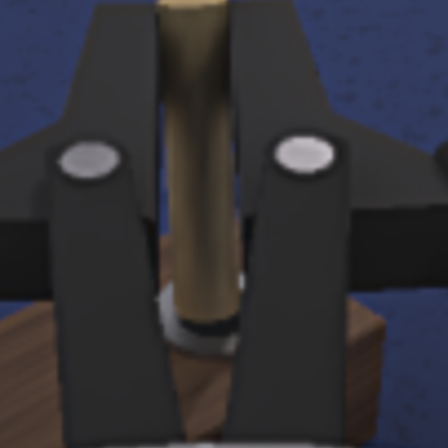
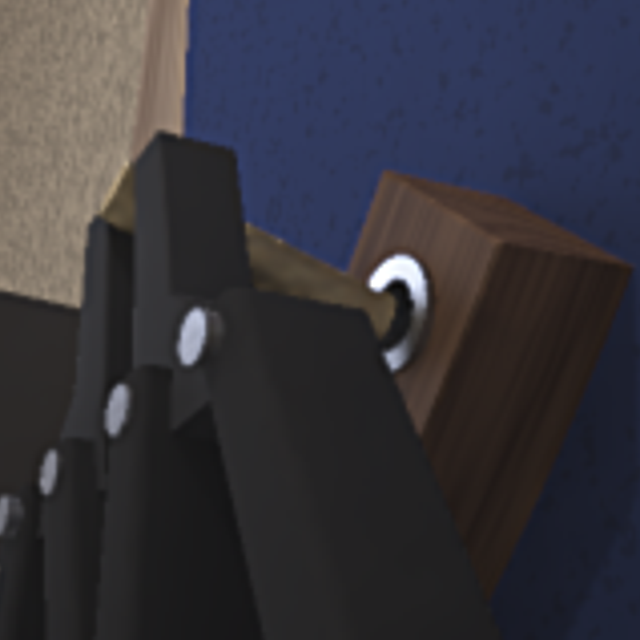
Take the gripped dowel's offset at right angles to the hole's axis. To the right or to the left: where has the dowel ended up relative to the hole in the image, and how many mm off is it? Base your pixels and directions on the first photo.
To the left, 0.9 mm
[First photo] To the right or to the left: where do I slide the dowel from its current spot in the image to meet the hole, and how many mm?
To the right, 0.9 mm
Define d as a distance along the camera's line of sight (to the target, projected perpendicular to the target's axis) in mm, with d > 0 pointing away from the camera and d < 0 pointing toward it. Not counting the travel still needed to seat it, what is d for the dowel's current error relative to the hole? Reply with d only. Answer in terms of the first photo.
-0.9
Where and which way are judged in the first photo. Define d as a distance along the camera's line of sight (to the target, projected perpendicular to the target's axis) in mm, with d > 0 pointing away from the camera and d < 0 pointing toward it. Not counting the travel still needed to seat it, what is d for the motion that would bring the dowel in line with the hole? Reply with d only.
0.9
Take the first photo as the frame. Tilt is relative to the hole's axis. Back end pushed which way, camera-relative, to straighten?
Toward the camera.
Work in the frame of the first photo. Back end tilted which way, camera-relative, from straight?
Away from the camera.
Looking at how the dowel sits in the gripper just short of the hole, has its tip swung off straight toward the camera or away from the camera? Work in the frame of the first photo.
Its tip has swung 19° toward the camera.
